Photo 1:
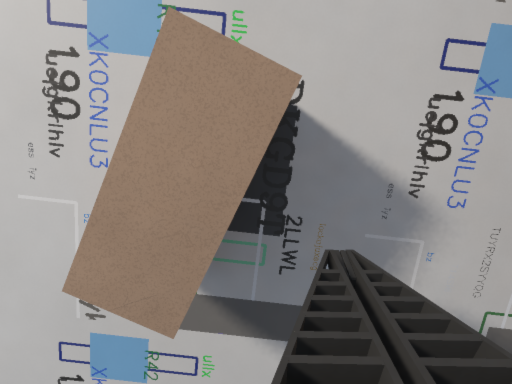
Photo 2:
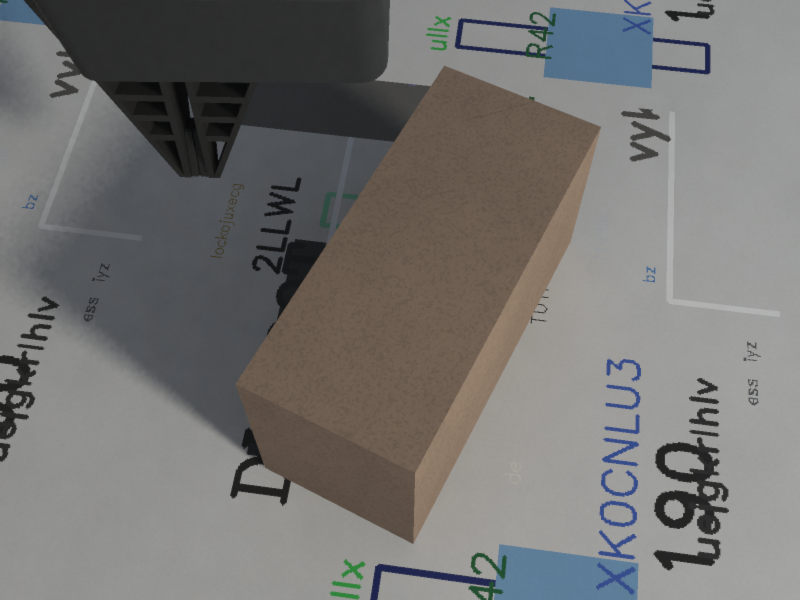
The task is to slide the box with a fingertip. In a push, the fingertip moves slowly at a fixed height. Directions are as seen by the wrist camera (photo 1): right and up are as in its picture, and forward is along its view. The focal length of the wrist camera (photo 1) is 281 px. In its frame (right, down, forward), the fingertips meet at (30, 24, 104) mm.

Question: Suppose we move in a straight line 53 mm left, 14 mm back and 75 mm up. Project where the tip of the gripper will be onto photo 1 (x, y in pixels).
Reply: (186, 31)

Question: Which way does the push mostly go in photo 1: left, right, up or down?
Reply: up

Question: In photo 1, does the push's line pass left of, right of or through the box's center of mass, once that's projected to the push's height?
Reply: Right of it

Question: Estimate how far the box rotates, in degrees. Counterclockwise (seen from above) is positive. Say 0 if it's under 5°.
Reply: 37

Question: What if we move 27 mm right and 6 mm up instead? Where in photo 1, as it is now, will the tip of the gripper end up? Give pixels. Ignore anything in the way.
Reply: (410, 239)
